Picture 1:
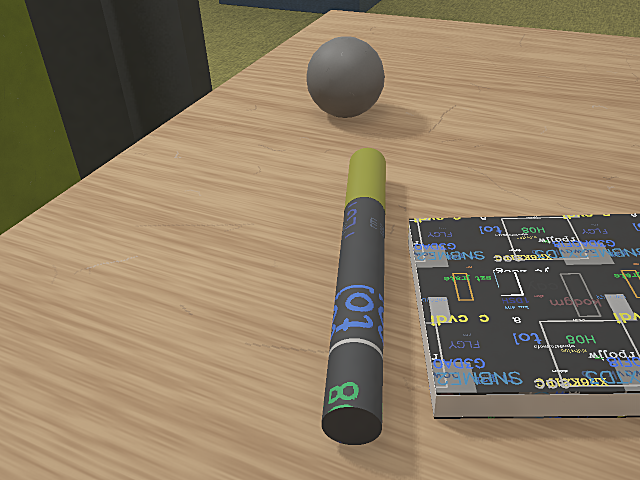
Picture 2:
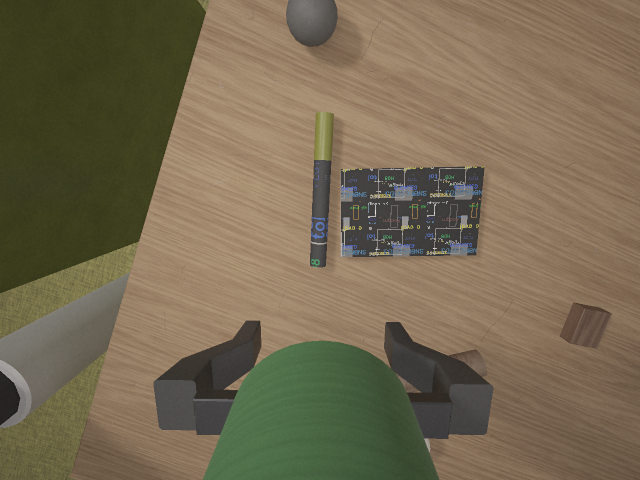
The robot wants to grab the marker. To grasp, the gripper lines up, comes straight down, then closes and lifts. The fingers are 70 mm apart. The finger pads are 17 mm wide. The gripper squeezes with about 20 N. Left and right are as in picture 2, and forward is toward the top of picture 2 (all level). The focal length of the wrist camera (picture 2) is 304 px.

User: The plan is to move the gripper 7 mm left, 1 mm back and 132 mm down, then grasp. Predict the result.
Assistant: It's held firmly, and lifts cleanly.

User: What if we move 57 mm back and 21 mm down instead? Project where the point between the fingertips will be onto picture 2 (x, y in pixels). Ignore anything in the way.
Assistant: [323, 396]

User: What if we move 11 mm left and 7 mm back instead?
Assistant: [303, 346]

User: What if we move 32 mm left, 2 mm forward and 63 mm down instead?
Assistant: [281, 289]

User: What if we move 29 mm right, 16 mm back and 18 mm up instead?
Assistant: [378, 381]

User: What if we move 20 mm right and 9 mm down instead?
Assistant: [357, 327]

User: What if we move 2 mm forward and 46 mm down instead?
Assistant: [323, 298]

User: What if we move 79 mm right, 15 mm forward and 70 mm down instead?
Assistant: [425, 271]

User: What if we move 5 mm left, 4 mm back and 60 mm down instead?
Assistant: [316, 298]
